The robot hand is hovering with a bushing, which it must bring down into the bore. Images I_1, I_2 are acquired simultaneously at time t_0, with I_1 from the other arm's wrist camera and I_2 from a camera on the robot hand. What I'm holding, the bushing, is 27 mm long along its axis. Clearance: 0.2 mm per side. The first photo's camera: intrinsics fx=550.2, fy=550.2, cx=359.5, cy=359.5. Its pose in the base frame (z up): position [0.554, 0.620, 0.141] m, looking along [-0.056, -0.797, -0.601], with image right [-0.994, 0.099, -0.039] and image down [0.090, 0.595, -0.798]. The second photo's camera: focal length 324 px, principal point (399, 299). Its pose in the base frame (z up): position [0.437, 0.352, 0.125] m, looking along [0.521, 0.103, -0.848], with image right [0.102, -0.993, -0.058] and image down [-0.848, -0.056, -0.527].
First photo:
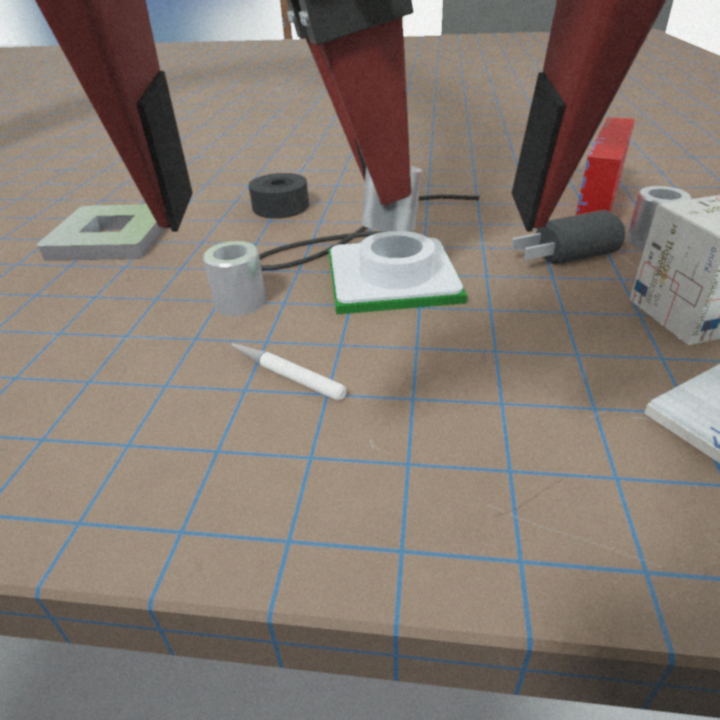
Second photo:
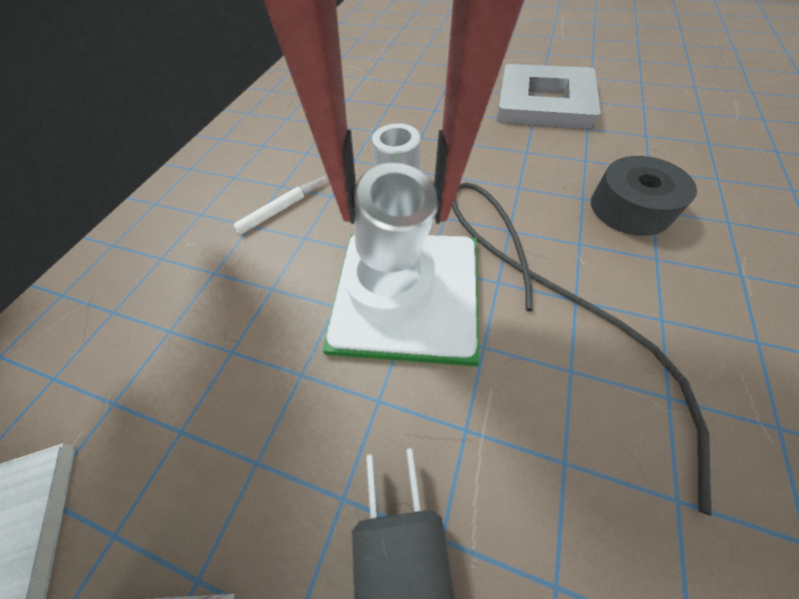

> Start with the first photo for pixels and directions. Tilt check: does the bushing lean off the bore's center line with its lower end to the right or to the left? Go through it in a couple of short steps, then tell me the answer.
Lower end at (388, 225)
10 mm back along its center line: (390, 204)
If it were straight, that would be at (387, 205)
The difference has a component of 2.4 px to the right
At about 2.11 px/mm, that's 2.4 / 2.11 = 1.1 mm
Its back end leans asin(1.1 / 10) = 6° that way, so its lower end points to the left
Answer: Left

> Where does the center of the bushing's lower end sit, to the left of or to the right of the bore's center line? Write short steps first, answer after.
Lower end at (388, 225), bore at (396, 246)
Gap along the axis ≈ 11.0 mm
Pushed straight in, it lands at (388, 246)
Its miss has a component of 8.4 px to the left
Scale that way ≈ 2.02 px/mm
Offset = 8.4 / 2.02 = 4.2 mm
Answer: Left

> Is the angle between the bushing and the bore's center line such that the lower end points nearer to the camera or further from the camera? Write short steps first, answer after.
Lower end at (388, 225)
10 mm back along its center line: (390, 204)
If it were straight, that would be at (387, 205)
The difference has a component of 1.8 px further from the camera
At about 0.8 px/mm, that's 1.8 / 0.8 = 2.2 mm
Its back end leans asin(2.2 / 10) = 13° that way, so its lower end points nearer to the camera
Answer: Nearer

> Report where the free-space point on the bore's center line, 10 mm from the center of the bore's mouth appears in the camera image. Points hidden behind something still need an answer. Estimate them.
(396, 227)

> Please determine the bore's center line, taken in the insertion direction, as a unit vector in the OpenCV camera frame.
[0.04, 0.80, 0.60]

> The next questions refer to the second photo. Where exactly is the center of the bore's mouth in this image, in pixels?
(388, 268)

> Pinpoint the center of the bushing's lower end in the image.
(388, 242)

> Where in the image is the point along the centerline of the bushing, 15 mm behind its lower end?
(393, 218)

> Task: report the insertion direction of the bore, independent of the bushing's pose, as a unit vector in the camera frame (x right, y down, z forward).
[0.06, 0.53, 0.85]

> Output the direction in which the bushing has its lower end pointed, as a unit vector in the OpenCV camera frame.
[-0.13, 0.38, 0.92]

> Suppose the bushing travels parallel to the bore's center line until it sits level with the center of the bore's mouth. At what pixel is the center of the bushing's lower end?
(391, 260)
